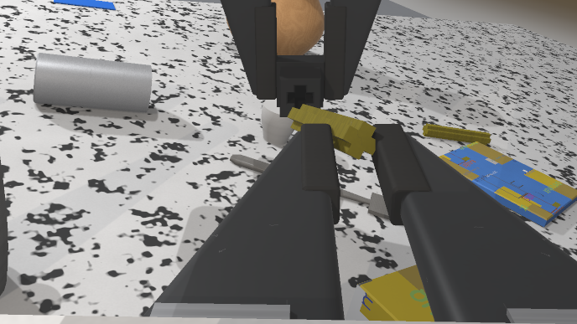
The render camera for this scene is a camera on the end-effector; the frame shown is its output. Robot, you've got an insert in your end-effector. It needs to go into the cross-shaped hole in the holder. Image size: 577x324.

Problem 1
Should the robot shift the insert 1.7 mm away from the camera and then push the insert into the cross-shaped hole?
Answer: Not yet. That move goes the wrong way. Tilt the insert's back end 16 degrees left and 14 degrees away from the camera, pivoting on its tip. Twist it 31 degrees counterclockwise, as seen from its back end. Move the insert 1.7 mm towards the camera. Then guide it straight in.
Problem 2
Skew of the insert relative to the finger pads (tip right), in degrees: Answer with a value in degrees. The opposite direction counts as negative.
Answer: -16
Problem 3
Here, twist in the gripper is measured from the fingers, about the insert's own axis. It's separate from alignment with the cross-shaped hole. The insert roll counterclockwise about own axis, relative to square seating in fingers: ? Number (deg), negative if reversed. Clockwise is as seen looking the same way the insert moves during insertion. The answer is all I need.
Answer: -29
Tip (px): [301, 118]
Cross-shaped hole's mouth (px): [300, 98]
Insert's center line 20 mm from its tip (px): [322, 126]
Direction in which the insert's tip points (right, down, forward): [-0.23, -0.11, 0.97]
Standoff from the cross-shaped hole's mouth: 13.5 mm
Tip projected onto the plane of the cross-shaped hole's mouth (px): [300, 103]
